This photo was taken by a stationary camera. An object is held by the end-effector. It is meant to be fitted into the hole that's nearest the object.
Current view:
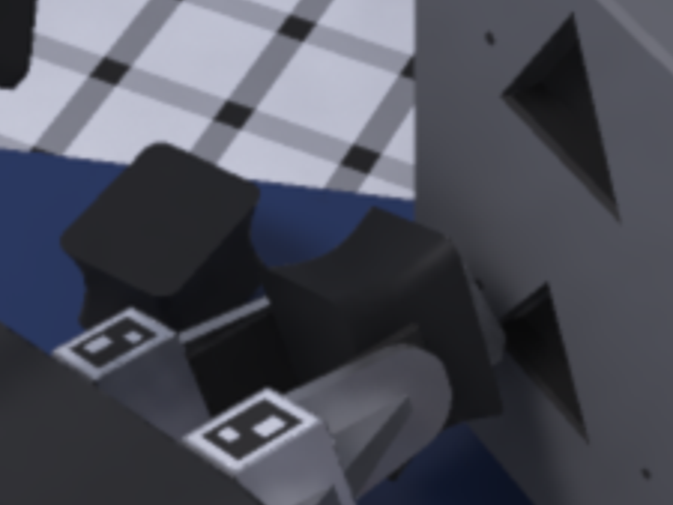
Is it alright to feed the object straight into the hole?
Not yet. Tilt the object's back end 4 deg toward the top of the picture and 2 deg further from the camera, pivoting on its leading end. Roll it 26 deg clockwise, as seen from its back end. Move the object 14.8 mm toward the bottom of the picture and 8.8 mm nearer to the camera. Then guide it straight in.
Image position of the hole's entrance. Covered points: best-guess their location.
(540, 353)
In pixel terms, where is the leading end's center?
(466, 294)
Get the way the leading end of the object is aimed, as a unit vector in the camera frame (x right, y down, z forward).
[0.77, -0.54, 0.34]
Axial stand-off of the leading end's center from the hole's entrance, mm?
4.0 mm
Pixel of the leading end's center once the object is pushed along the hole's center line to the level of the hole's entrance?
(484, 285)
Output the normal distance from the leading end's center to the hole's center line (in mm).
17.2
